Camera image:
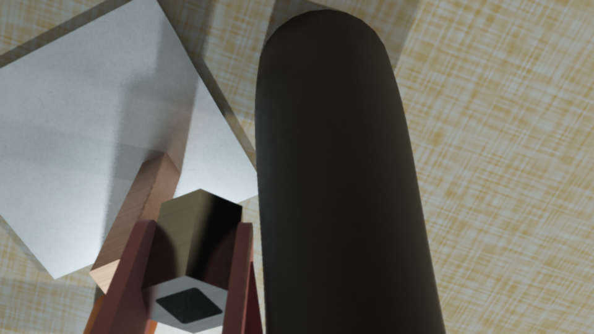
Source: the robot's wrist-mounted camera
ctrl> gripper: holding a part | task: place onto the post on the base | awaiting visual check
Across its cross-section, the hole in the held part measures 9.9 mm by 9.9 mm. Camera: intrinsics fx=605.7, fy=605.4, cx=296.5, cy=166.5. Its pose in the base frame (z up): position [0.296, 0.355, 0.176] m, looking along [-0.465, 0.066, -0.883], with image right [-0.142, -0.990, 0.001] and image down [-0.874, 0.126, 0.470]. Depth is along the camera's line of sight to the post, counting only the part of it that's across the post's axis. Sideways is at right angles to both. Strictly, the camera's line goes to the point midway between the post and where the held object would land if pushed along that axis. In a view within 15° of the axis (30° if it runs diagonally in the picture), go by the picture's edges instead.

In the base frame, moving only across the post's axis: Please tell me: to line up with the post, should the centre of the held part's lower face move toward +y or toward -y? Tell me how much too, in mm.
+y, 25.6 mm
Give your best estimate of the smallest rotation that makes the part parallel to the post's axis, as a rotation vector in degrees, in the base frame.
[3, 16, 0]
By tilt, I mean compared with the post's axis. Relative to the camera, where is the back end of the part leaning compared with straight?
Away from the camera
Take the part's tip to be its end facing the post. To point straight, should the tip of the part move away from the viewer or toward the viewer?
away
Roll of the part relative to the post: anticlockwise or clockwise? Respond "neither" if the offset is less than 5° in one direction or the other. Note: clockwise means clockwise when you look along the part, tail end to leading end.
neither
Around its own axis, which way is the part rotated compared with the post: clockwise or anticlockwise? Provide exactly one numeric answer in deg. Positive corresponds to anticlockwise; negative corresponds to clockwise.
2
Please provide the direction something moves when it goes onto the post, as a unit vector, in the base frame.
[0.00, 0.00, -1.00]
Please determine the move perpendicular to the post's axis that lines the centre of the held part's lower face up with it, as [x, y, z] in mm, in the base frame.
[-15.9, 25.6, 0.0]
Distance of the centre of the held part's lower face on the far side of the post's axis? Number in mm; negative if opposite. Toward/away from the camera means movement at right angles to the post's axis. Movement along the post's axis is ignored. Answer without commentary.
-26.4
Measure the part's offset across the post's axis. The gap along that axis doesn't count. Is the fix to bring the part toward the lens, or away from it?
Away from the lens, 26.4 mm.
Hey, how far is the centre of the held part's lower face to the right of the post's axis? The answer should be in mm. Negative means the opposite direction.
14.5
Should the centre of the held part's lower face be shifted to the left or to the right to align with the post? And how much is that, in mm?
Left, 14.5 mm
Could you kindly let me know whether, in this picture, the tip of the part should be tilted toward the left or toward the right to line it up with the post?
The tip should be tilted toward the right.
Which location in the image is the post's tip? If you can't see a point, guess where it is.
[115, 279]
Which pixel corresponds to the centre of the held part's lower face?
[203, 218]
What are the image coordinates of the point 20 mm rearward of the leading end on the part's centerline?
[191, 295]
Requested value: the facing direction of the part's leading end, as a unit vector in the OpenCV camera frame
[0.01, -0.69, 0.72]
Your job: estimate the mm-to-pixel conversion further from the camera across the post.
3.2
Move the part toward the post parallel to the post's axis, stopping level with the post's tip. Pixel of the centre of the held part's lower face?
[205, 211]
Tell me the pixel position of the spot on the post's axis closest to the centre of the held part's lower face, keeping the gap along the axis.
[112, 288]
